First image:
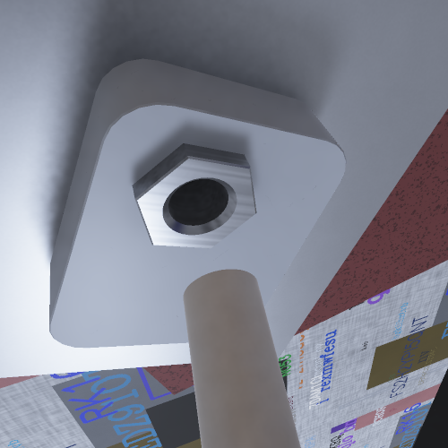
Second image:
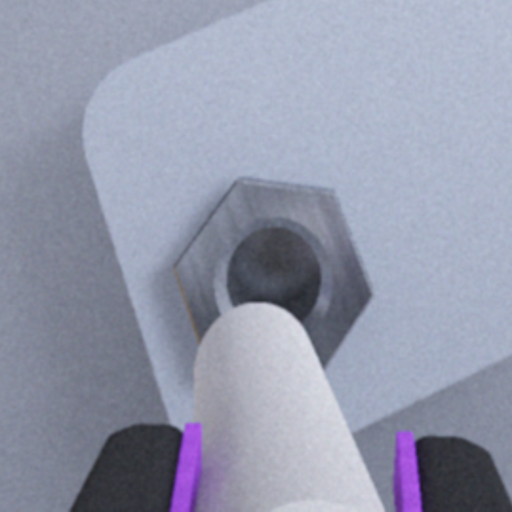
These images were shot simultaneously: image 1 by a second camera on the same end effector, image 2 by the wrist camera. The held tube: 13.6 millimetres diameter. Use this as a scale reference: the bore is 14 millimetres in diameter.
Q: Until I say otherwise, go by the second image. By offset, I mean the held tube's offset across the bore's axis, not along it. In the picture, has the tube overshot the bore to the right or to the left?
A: It has overshot to the left.
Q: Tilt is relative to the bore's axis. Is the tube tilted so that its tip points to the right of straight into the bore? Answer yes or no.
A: no
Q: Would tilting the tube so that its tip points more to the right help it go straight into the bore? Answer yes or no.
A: yes
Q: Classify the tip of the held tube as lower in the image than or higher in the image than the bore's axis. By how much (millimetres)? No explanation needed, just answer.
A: lower, 4.0 mm
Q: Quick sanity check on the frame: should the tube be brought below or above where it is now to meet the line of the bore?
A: Above
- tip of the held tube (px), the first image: [221, 292]
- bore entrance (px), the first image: [200, 207]
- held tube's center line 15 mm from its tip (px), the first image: [236, 372]
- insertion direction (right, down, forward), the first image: [-0.35, -0.60, 0.72]
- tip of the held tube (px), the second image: [254, 370]
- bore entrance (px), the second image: [273, 281]
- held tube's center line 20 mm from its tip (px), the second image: [268, 439]
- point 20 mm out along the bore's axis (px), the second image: [266, 315]
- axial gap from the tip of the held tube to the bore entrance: 26.9 mm
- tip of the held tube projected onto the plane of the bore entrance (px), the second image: [266, 311]
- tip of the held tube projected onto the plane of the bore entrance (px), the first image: [190, 197]
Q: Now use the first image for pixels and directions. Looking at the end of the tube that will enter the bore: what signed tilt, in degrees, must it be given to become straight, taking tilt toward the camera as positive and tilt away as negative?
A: -4°
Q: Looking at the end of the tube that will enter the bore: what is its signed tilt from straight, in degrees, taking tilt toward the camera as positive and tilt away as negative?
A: 4°
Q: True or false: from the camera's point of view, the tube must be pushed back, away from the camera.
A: True
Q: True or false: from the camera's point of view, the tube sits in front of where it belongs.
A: True
